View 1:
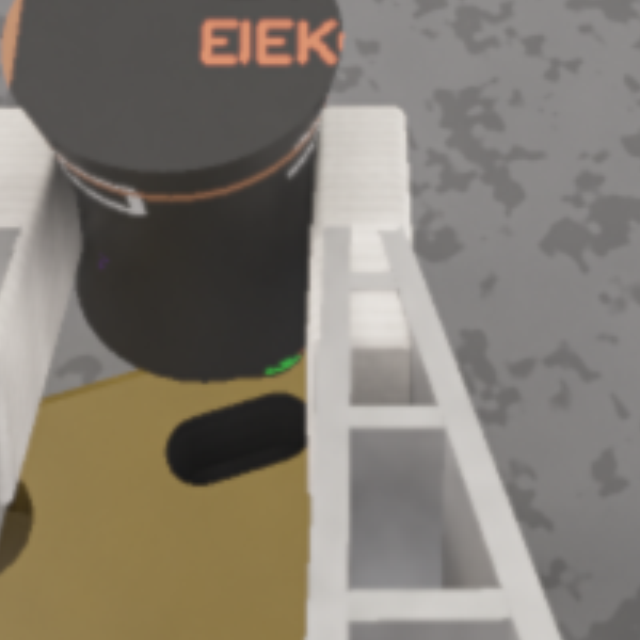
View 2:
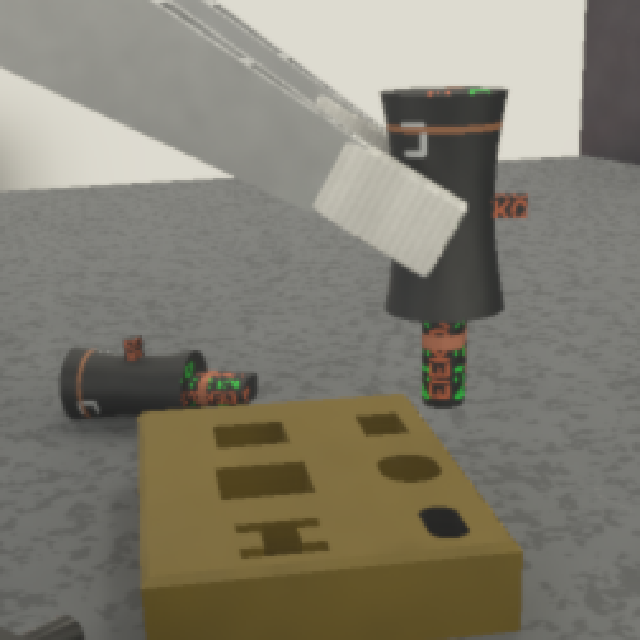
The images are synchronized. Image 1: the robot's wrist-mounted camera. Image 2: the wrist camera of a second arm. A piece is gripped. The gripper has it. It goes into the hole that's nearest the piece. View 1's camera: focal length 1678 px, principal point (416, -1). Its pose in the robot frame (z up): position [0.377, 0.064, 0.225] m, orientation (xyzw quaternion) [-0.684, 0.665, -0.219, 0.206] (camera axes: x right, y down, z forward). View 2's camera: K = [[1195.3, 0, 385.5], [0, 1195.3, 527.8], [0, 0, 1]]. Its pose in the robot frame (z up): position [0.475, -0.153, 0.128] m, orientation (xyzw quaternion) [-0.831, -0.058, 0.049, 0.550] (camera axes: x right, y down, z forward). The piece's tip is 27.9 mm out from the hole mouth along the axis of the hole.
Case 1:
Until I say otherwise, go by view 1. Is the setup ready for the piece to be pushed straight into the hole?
Not yet. Twist the piece 17° counterclockwise, as seen from its rear end. Then guide it straight in.
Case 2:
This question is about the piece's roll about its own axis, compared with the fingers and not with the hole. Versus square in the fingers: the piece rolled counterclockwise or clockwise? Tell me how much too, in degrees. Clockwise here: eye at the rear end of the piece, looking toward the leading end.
0°
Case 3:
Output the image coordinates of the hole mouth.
(240, 438)
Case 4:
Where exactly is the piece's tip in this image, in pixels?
(224, 342)
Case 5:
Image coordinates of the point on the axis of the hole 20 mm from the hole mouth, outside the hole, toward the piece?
(229, 373)
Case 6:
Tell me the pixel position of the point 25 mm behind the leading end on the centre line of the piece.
(206, 235)
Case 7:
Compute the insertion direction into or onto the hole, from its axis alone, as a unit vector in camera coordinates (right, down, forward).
[-0.03, 0.57, 0.82]
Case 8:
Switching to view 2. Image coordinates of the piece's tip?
(444, 396)
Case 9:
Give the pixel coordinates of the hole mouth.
(443, 522)
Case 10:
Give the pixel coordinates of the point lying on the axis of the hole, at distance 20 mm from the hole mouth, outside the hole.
(443, 433)
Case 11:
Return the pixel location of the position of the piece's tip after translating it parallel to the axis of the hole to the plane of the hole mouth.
(444, 522)
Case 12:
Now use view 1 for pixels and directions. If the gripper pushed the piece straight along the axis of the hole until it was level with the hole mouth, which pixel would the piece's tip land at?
(240, 436)
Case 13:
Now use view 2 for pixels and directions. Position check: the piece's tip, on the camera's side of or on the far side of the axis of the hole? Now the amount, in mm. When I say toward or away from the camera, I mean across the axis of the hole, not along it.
0.0 mm
